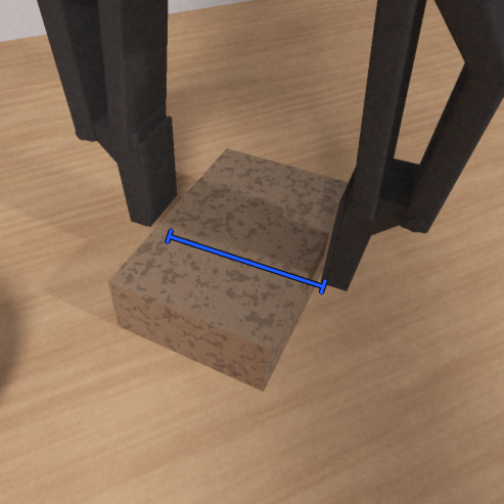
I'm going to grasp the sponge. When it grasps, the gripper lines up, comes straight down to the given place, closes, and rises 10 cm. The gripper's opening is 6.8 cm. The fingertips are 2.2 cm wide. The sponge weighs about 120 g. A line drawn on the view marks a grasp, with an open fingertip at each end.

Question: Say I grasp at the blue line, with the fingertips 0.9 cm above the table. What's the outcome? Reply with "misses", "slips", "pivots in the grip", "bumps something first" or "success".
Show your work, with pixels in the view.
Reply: Open fingertips: [169, 236] and [323, 286]
Way in: clear.
The fingers overlap it by 1.7 cm from their tips.
Width at the pads: 6.0 cm
Once gripped, the pads press on it head-on.
Weight: about 120 g
Center of mass: [242, 252], 0.1 cm horizontally from the middle of where it's gripped
The pads can hold that.
Answer: success
